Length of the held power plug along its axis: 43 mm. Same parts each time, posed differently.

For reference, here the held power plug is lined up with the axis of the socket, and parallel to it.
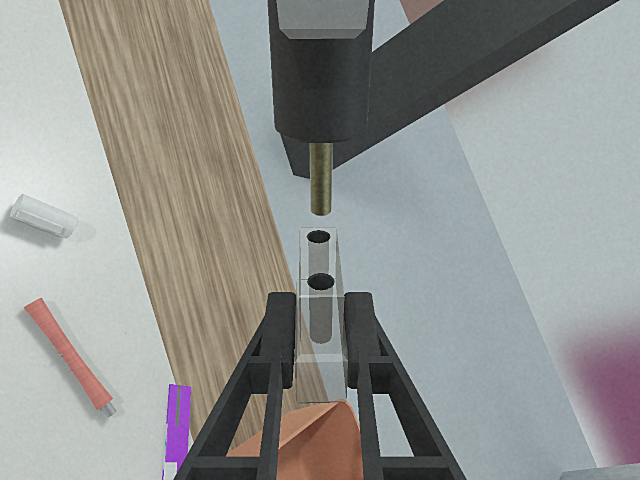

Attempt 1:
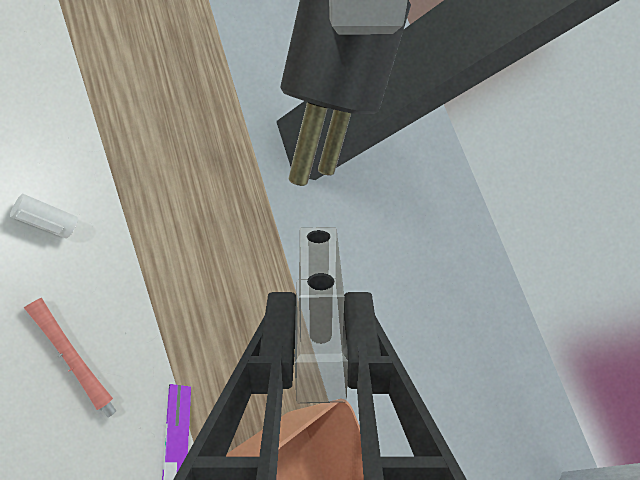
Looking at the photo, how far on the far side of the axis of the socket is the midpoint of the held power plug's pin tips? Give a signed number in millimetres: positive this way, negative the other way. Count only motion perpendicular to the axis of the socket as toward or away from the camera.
6.2

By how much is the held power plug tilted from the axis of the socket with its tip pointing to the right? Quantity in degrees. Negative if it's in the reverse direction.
-15

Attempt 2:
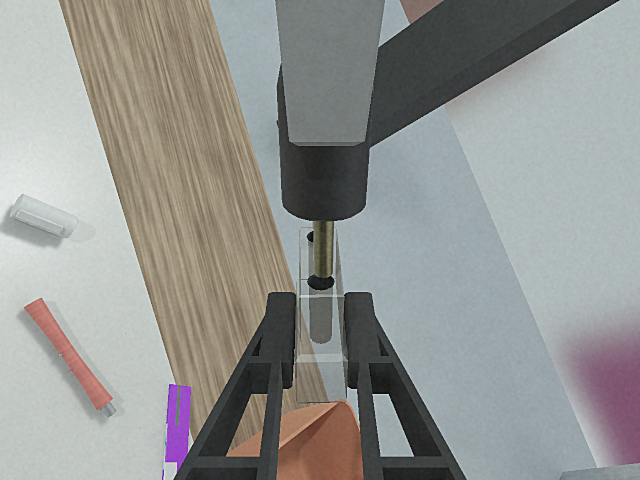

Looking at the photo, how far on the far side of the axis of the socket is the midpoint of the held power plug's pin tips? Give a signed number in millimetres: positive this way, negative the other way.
0.0

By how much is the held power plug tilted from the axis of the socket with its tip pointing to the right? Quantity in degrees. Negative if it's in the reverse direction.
0
